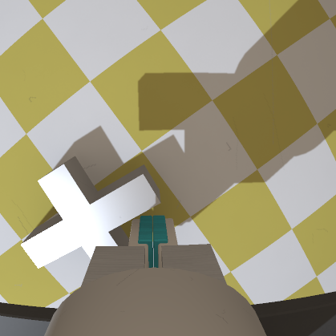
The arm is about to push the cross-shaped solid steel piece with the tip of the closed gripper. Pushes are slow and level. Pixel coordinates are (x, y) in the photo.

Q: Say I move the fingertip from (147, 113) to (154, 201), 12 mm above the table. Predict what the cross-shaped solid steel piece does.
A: It slides, and turns clockwise by about 30° (seen from above).
